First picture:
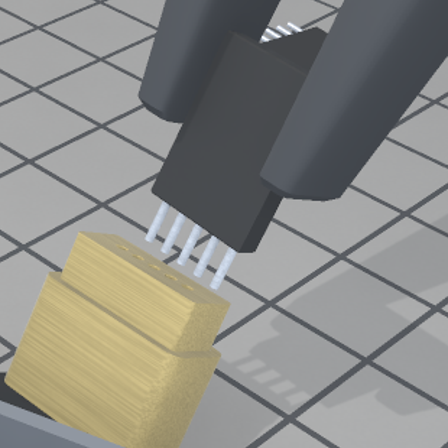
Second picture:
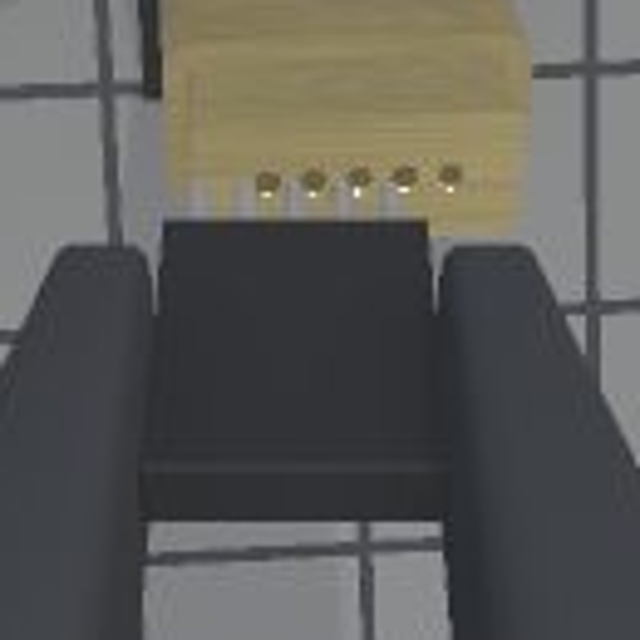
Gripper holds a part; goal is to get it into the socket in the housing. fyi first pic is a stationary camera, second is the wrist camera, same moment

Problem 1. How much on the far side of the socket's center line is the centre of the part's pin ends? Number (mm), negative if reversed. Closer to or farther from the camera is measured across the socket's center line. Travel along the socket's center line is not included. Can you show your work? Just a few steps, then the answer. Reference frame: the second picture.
The second picture: tip at (295, 189), socket at (359, 180)
The first picture: tip at (180, 263), socket at (154, 267)
Let g be the gap along the axis, d the offset away from the second picture's camera, and s the offset to the right in the second picture
s ≈ -4.8 mm
In the second picture it looks -0.2 mm out along the axis: 0.57 g + 0.82 d + 0.02 s = -0.2
In the first picture it looks 2.1 mm out along the axis: 0.97 g + 0.2 d + 0.09 s = 2.1
Solving: g = 3.1 mm, d = -2.3 mm
=> -2.3

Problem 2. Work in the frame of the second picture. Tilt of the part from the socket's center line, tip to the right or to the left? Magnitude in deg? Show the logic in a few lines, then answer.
Tip at (295, 189)
30 mm back along its center line: (295, 448)
If it were straight, that would be at (333, 463)
The difference has a component of 35.1 px to the left
At about 16.24 px/mm, that's 35.1 / 16.24 = 2.2 mm
Its tail end leans asin(2.2 / 30) = 4° that way, so its tip points to the right
=> 4 degrees right

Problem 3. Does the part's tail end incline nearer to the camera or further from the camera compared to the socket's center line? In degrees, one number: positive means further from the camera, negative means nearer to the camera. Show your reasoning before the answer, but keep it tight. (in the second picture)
If it were straight, the part would be seen about 35° from end-on
It's seen about 32° from end-on
Its tail end leans 35 - 32 = 3° nearer to the camera, so its tip points further from the camera
=> -3

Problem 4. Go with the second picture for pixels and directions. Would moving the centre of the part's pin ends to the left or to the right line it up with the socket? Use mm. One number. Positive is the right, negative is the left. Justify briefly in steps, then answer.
Tip at (295, 189), socket at (359, 180)
Gap along the axis ≈ 3.1 mm
Pushed straight in, it lands at (292, 166)
Its miss has a component of 63.8 px to the left
Scale that way ≈ 13.22 px/mm
Offset = 63.8 / 13.22 = 4.8 mm
=> +4.8

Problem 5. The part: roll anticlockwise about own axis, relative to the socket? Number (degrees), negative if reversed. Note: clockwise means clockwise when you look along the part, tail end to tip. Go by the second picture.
0

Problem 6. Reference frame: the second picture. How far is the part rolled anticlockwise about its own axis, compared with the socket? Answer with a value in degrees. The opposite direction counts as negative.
0
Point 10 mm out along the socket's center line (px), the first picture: (179, 209)
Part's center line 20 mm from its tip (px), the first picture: (238, 147)
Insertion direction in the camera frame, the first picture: [-0.37, 0.89, 0.27]
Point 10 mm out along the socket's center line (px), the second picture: (373, 258)
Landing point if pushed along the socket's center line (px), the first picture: (172, 281)

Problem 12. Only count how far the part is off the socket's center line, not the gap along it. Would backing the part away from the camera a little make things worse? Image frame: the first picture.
No

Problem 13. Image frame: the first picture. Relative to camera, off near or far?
Near

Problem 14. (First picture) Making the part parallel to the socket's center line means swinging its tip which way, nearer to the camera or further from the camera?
Nearer

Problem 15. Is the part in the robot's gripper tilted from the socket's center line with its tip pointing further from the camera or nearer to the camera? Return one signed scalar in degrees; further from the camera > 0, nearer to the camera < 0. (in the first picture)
+5
